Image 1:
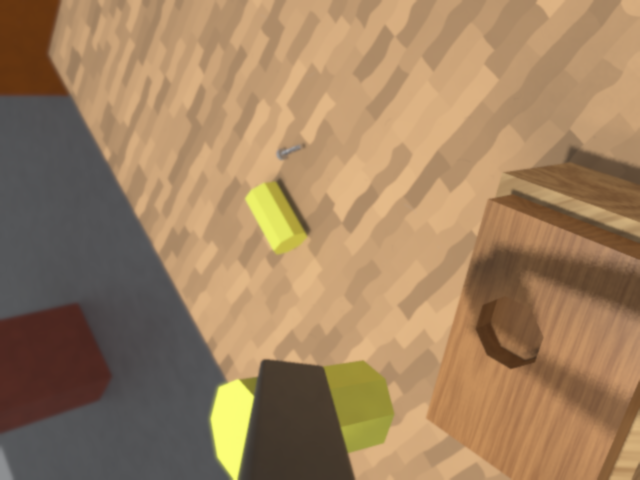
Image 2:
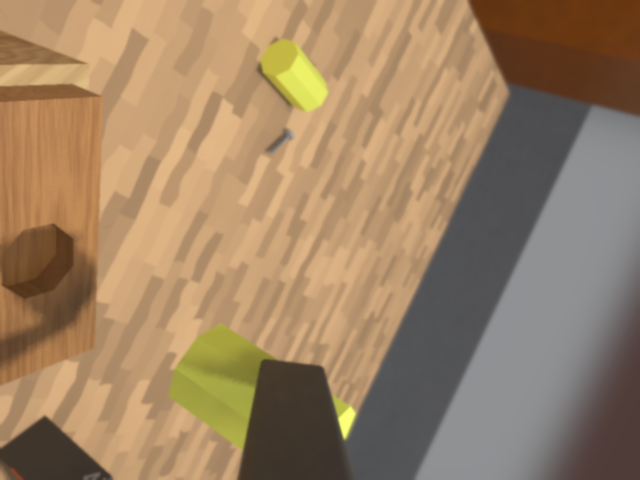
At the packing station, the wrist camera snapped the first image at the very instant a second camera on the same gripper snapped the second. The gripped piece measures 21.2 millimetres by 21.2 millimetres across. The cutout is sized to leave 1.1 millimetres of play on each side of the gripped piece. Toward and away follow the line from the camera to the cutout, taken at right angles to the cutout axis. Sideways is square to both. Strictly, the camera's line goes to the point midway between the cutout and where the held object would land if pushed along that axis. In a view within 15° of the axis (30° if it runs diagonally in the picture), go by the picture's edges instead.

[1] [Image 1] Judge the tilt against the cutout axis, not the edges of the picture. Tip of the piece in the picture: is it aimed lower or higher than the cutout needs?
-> lower

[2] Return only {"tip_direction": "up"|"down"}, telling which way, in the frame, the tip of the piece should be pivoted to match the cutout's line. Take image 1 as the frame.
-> {"tip_direction": "up"}

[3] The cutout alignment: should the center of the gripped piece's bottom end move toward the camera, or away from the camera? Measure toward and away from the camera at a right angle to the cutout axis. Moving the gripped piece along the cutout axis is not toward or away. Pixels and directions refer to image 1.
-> toward

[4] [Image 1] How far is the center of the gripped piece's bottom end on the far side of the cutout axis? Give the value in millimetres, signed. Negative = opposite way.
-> 2
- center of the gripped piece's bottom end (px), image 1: (362, 403)
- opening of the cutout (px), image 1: (508, 332)
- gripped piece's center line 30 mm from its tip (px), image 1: (268, 424)
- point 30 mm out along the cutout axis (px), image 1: (457, 357)
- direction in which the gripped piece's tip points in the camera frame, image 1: [0.77, 0.01, 0.64]
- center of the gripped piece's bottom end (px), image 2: (201, 363)
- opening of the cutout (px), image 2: (39, 261)
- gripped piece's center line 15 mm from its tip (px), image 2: (248, 395)
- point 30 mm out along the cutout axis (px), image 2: (97, 302)
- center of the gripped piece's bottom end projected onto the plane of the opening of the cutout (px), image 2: (42, 255)
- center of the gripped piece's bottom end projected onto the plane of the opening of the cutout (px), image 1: (503, 335)
